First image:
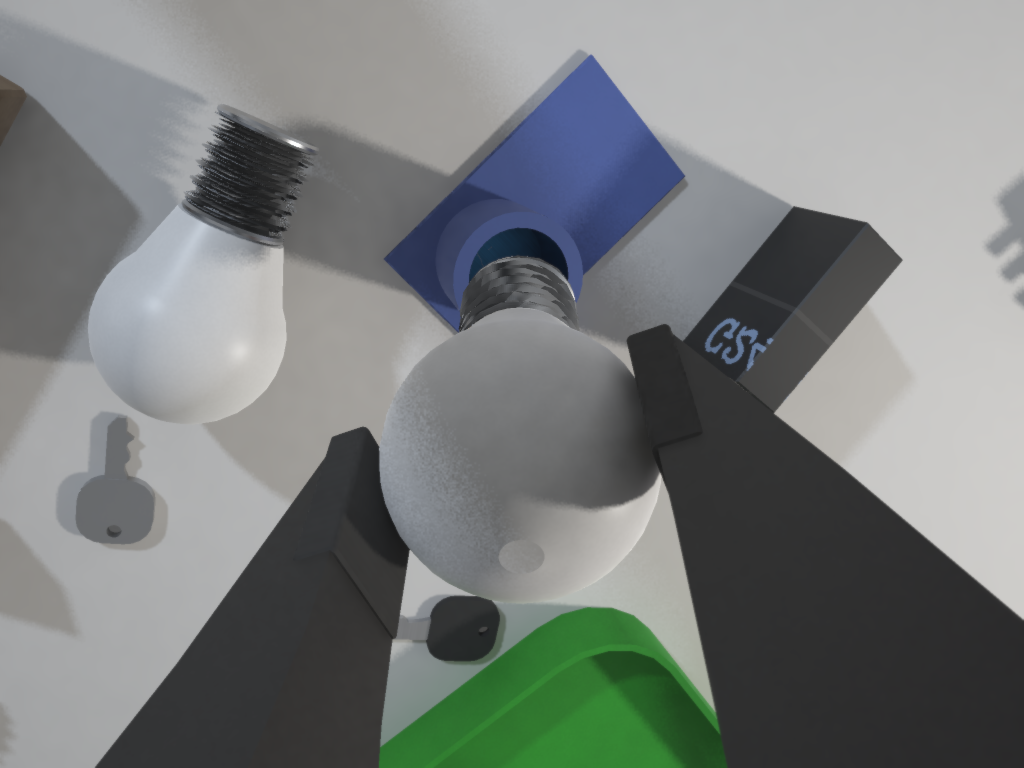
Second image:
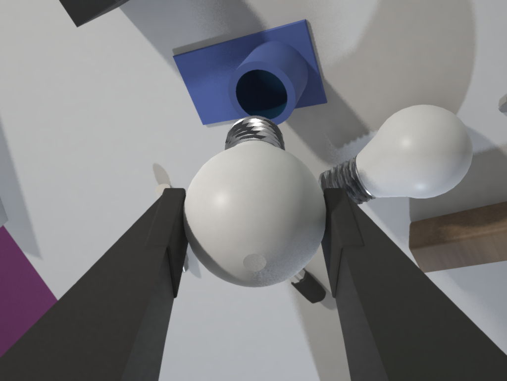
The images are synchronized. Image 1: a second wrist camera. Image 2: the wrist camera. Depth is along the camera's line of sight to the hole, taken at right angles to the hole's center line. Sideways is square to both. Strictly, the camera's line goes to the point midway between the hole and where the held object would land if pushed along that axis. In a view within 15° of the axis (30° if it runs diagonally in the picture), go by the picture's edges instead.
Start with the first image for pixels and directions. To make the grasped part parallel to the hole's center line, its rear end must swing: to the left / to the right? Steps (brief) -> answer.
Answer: Leading end at (519, 307)
50 mm back along its center line: (520, 440)
If it were straight, that would be at (594, 377)
The difference has a component of 68.3 px to the left
At about 5.7 px/mm, that's 68.3 / 5.7 = 12.0 mm
Its rear end leans asin(12.0 / 50) = 14° that way, so its leading end points to the right
Answer: Right
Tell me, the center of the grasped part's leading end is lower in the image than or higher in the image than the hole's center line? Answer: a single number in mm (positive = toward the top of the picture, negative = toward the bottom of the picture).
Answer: 1.3
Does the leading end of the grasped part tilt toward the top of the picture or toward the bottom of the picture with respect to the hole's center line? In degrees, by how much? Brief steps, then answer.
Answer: Leading end at (519, 307)
50 mm back along its center line: (520, 440)
If it were straight, that would be at (594, 377)
The difference has a component of 63.3 px toward the bottom of the picture
At about 5.55 px/mm, that's 63.3 / 5.55 = 11.4 mm
Its rear end leans asin(11.4 / 50) = 13° that way, so its leading end points toward the top of the picture
Answer: Up, 13°
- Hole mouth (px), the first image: (519, 279)
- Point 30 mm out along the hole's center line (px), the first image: (552, 306)
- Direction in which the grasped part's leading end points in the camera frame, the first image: [0.00, -0.53, 0.85]
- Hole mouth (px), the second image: (261, 95)
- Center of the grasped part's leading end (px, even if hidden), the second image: (254, 141)
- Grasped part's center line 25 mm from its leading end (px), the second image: (254, 169)
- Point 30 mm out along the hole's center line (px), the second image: (241, 124)
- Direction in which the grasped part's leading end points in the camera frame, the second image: [0.00, -0.53, 0.85]
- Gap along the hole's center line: 34.3 mm
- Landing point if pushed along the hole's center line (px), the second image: (275, 106)
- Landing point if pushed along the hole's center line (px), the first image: (485, 276)
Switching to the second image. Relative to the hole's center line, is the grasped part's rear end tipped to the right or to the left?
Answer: Right
